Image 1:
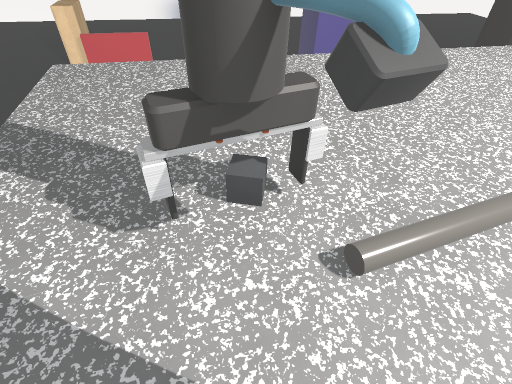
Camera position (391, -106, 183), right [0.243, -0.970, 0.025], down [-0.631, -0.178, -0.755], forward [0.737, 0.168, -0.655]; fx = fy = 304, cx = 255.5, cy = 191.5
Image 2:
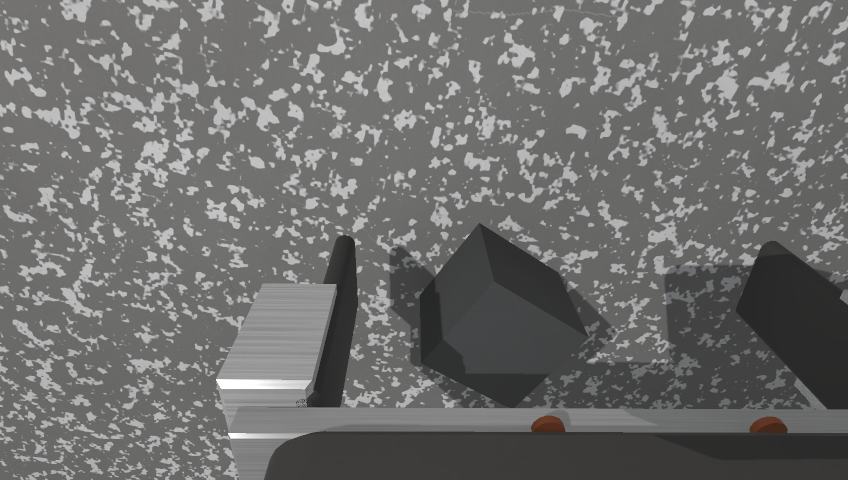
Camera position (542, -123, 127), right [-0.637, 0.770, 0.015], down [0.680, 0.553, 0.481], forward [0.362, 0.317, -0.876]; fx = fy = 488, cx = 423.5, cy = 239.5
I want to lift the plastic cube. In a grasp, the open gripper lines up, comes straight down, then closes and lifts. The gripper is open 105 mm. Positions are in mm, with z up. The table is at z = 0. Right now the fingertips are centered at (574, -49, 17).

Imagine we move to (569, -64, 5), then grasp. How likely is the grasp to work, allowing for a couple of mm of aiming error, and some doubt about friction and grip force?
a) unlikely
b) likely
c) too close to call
a

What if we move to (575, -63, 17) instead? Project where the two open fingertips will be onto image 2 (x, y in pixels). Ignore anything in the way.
(312, 246) and (711, 251)

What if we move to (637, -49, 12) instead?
(242, 394) and (566, 396)
